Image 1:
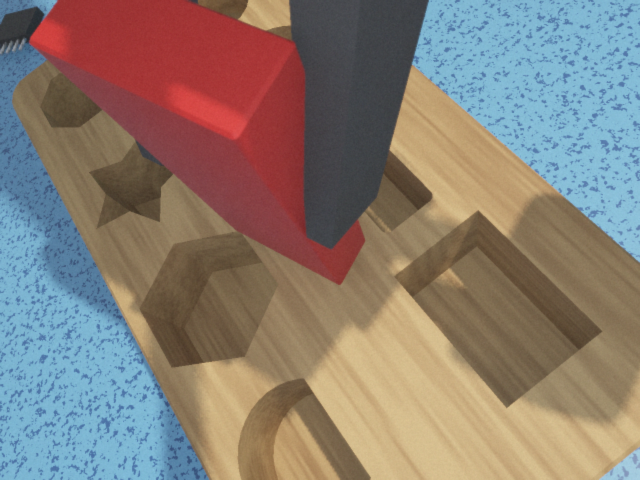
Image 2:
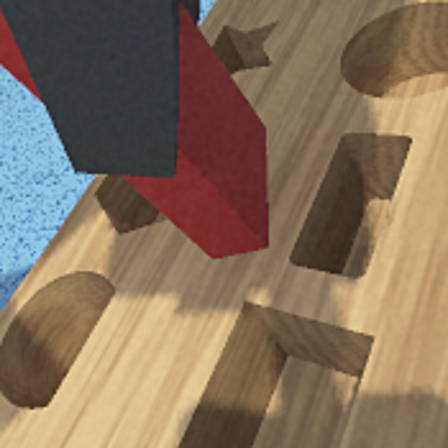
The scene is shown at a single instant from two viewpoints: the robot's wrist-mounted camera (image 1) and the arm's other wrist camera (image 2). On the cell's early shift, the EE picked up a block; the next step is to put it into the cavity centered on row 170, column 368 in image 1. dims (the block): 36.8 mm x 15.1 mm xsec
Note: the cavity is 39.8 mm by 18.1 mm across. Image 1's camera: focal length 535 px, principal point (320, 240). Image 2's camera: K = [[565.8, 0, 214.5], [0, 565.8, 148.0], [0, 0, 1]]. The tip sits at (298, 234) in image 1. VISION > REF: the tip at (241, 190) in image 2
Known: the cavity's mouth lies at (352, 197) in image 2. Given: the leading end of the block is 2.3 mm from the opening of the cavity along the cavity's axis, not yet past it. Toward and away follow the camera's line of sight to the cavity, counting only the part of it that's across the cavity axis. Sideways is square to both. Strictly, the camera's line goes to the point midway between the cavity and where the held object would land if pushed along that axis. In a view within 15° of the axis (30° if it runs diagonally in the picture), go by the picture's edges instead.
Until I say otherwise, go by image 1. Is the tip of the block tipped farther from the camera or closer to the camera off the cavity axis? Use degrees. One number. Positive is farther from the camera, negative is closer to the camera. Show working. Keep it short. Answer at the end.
Tip at (298, 234)
50 mm back along its center line: (244, 162)
If it were straight, that would be at (229, 144)
The difference has a component of 22.1 px closer to the camera
At about 3.94 px/mm, that's 22.1 / 3.94 = 5.6 mm
Its back end leans asin(5.6 / 50) = 6° that way, so its tip points farther from the camera
Final answer: 6
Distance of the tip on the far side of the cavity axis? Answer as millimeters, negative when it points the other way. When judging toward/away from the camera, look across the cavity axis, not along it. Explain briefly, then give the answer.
Image 1: tip at (298, 234), cavity at (368, 170)
Image 2: tip at (241, 190), cavity at (352, 197)
Let g be the gap along the axis, d the offset away from image 1's camera, and s the offset to the right in image 1
s ≈ -27.0 mm
In image 1 it looks -10.4 mm out along the axis: 0.5 g + 0.85 d + 0.14 s = -10.4
In image 2 it looks -24.8 mm across the axis (right is positive): 0.74 d + 0.67 s = -24.8
Solving: g = 2.2 mm, d = -9.1 mm
Final answer: -9.1
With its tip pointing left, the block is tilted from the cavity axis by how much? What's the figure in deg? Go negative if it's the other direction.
1
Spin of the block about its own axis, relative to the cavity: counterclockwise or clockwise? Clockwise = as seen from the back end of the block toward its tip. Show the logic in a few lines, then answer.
Across its tip, its midline runs from (286, 255) to (310, 214)
Matched to the cavity, that would run from (279, 249) to (317, 219)
So it's rolled about 23° counterclockwise
Final answer: Counterclockwise
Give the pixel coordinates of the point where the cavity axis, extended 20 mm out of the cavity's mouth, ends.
(355, 134)
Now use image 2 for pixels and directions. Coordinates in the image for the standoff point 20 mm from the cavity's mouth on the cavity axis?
(327, 140)
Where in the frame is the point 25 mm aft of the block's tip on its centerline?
(193, 133)
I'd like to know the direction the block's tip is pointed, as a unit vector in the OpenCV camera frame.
[0.46, 0.56, 0.69]
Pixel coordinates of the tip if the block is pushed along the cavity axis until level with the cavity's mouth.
(244, 195)
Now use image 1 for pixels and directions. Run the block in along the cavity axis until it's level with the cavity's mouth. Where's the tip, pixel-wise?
(300, 237)
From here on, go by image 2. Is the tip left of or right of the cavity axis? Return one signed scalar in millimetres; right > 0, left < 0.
-22.8
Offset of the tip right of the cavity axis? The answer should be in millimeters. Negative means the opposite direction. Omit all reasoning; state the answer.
-22.8
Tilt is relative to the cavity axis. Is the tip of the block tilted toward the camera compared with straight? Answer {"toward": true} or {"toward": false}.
{"toward": false}
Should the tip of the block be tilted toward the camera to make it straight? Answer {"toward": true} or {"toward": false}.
{"toward": true}
